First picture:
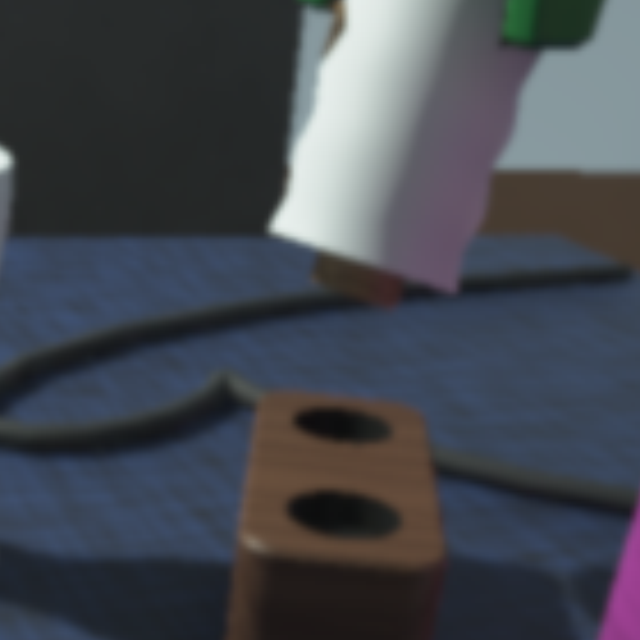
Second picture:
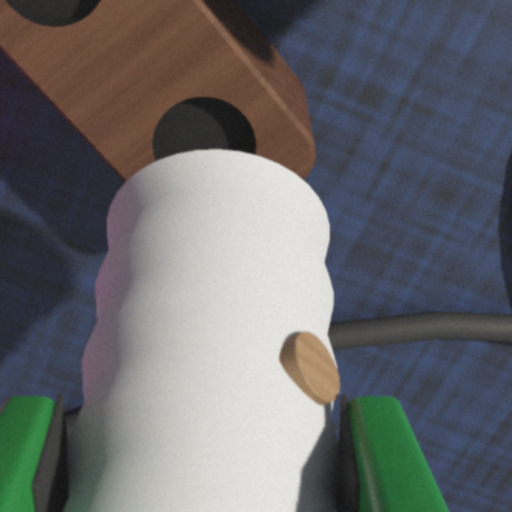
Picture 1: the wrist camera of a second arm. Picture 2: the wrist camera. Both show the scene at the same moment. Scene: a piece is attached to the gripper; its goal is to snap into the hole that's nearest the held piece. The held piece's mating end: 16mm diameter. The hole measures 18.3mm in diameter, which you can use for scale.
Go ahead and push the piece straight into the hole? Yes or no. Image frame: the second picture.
No. Tilt the piece's rear end 18 degrees to the near side, pivoting on its tip. Shift the piece 3.3 mm left and 1.3 mm to the near side. Then guide it straight in.
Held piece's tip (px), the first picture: (351, 295)
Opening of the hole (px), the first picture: (342, 425)
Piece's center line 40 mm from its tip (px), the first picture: (433, 55)
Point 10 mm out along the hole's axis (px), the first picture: (350, 371)
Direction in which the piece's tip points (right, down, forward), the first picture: [-0.31, 0.90, 0.29]
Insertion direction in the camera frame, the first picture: [-0.10, 0.86, 0.51]
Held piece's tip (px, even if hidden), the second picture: (219, 209)
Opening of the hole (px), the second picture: (204, 146)
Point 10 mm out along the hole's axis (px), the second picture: (202, 169)
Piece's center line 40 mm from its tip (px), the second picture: (206, 426)
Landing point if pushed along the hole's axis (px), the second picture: (222, 154)
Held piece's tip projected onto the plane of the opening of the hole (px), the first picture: (334, 417)
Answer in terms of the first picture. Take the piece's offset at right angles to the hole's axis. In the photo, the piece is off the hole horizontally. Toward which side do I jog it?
The right side
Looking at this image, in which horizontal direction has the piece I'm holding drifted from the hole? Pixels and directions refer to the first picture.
To the left.
